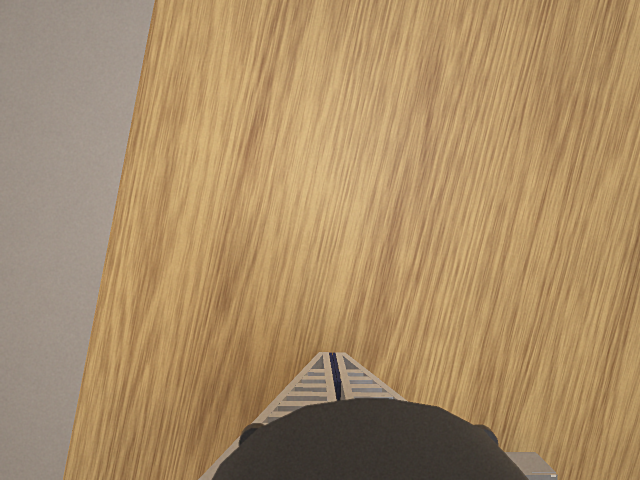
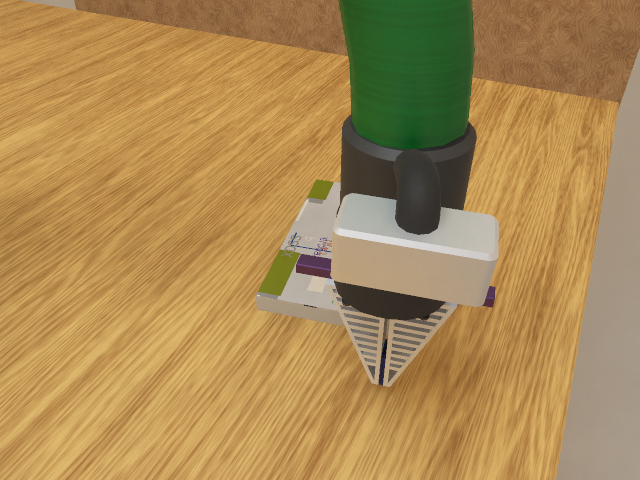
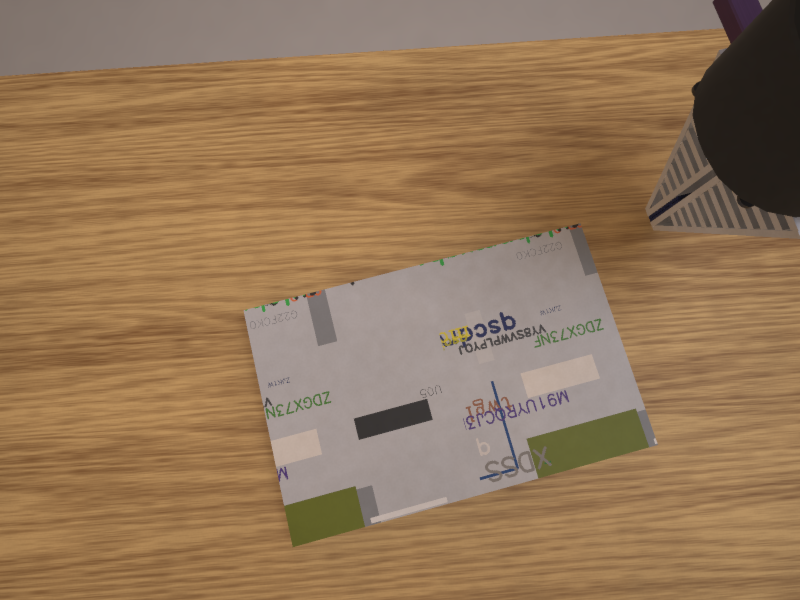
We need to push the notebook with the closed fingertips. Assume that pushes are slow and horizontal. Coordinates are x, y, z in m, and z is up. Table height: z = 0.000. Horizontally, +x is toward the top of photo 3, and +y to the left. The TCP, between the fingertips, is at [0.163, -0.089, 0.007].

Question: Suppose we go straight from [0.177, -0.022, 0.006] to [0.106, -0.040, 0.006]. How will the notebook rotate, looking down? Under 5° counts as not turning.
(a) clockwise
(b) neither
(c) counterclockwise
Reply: a
